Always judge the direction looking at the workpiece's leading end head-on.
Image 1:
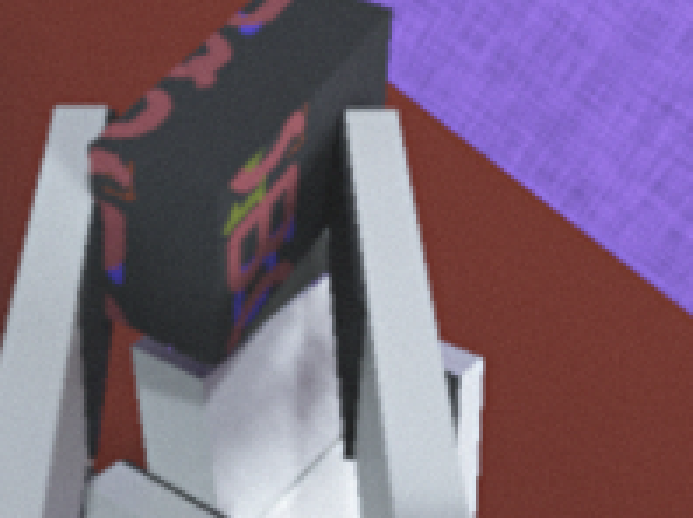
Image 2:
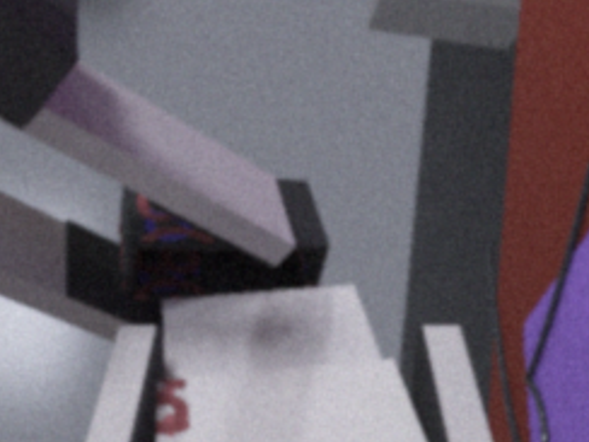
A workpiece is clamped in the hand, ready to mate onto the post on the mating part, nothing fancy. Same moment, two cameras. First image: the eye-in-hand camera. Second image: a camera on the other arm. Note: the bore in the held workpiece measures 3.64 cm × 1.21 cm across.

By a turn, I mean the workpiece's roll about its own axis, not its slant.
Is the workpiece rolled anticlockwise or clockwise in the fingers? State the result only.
anticlockwise
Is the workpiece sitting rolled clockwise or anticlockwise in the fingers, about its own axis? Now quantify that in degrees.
anticlockwise, 30.3°
